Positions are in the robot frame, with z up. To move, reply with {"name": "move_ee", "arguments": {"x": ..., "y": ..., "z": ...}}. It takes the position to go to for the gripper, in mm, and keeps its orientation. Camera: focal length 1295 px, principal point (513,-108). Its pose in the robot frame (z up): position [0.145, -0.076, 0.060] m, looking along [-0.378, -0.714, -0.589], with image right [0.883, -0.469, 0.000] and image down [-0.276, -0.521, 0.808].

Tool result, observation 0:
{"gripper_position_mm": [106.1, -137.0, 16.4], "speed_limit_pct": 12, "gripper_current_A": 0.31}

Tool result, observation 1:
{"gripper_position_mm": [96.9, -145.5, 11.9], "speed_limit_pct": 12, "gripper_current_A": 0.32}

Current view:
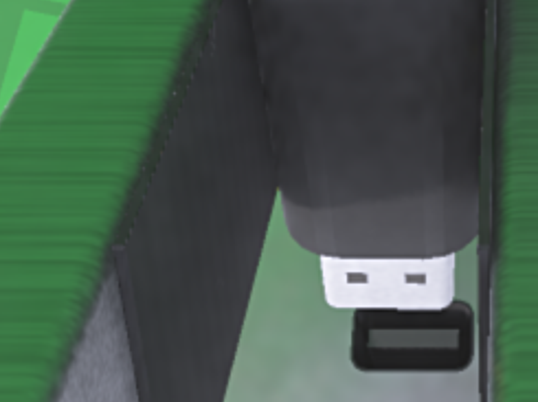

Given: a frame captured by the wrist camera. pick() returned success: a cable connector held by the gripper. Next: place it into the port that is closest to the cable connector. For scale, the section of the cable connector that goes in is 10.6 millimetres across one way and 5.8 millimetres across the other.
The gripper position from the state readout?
[96.9, -145.5, 11.9]
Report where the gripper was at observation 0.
[106.1, -137.0, 16.4]
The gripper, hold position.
{"name": "move_ee", "arguments": {"x": 96.9, "y": -145.5, "z": 11.9}}
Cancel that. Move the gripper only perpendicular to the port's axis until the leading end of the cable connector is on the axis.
{"name": "move_ee", "arguments": {"x": 97.7, "y": -145.9, "z": 12.0}}
